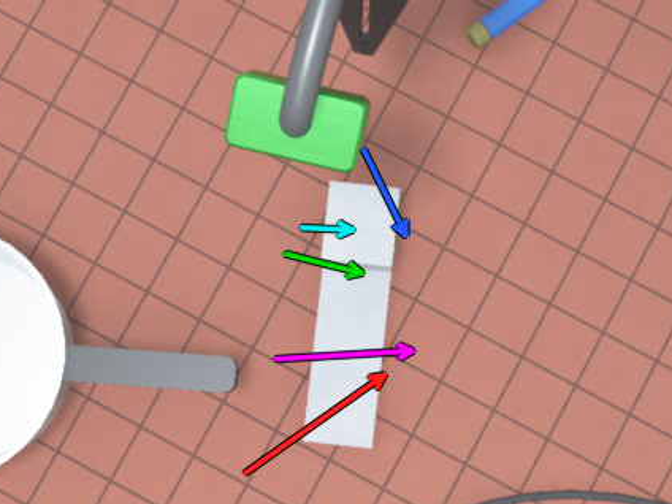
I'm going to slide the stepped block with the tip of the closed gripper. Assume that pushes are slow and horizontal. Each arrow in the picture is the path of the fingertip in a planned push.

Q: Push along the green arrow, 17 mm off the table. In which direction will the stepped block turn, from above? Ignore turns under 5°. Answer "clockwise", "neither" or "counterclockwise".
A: clockwise
